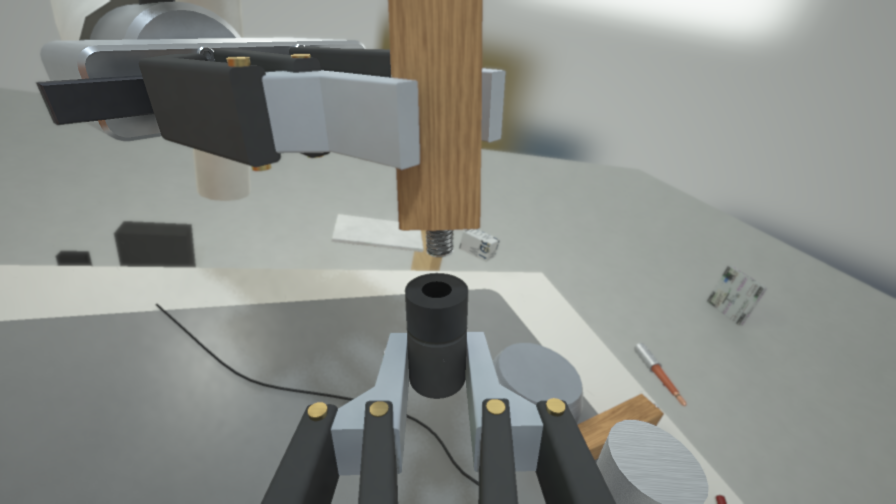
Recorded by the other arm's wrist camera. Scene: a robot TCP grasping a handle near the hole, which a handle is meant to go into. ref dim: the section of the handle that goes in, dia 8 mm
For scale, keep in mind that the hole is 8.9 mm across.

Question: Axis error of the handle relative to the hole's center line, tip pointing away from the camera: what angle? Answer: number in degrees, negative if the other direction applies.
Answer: -2
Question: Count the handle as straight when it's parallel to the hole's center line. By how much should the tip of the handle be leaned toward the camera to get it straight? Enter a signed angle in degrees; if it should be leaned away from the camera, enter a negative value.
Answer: -2°
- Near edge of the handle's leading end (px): (440, 257)
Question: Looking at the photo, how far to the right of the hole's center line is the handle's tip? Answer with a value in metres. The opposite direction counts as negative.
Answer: 0.0010
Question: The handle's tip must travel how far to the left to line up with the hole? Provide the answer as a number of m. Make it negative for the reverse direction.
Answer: 0.0010
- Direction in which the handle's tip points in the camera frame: [0.01, 0.89, 0.45]
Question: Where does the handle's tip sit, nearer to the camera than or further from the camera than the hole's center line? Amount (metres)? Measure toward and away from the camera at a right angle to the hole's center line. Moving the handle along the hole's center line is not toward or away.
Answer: Further, 0.0012 m
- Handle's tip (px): (440, 251)
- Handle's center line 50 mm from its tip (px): (436, 56)
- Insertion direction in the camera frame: [-0.01, 0.88, 0.48]
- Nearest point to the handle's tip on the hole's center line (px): (436, 253)
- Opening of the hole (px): (436, 289)
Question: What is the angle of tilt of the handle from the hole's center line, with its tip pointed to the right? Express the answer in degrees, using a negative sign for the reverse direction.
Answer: 1
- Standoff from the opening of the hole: 0.0120 m
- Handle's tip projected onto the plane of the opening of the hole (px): (440, 287)
